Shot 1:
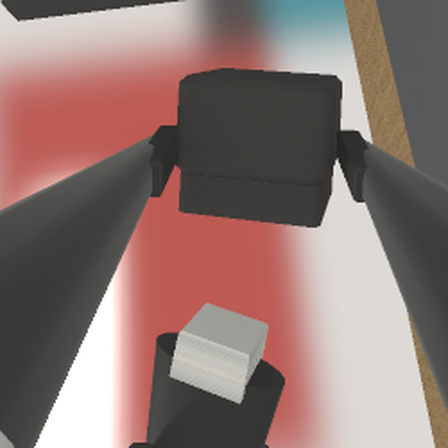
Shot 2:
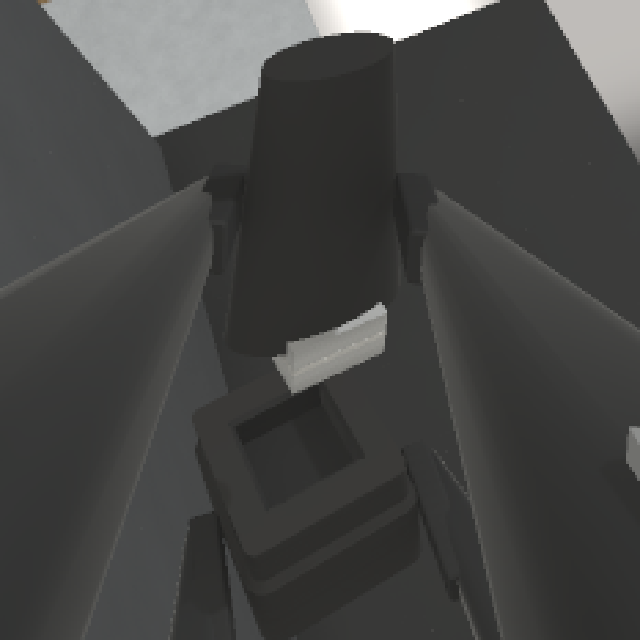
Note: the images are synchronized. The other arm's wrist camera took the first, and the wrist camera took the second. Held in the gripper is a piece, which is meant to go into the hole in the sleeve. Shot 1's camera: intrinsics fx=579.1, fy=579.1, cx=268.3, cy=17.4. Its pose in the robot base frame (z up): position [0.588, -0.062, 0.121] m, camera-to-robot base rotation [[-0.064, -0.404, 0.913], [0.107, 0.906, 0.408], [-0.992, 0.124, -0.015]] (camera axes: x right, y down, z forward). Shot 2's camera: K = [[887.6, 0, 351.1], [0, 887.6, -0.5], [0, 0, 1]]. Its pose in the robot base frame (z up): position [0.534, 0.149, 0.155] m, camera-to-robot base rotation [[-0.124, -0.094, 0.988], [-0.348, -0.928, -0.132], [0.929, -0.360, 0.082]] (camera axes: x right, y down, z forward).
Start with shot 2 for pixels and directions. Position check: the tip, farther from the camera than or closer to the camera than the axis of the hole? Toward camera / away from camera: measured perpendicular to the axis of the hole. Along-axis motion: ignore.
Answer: closer
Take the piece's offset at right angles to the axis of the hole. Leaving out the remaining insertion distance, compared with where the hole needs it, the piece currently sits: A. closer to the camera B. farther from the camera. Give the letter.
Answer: A
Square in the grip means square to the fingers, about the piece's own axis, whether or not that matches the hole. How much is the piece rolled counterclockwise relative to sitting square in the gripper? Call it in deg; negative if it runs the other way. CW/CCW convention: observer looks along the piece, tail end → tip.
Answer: +31
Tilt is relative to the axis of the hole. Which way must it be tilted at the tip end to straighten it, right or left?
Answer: right
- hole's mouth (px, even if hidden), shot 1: [261, 199]
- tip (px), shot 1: [226, 326]
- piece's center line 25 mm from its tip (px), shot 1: [205, 423]
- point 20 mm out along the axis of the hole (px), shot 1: [257, 275]
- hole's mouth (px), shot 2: [295, 439]
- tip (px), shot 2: [314, 337]
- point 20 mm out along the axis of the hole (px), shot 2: [281, 378]
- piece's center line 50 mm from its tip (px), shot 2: [326, 124]
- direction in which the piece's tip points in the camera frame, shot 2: [-0.06, 0.87, 0.50]
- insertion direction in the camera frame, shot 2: [0.10, 0.85, 0.52]
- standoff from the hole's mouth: 32 mm
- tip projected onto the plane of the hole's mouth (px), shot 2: [332, 439]
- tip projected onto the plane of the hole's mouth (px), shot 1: [232, 201]
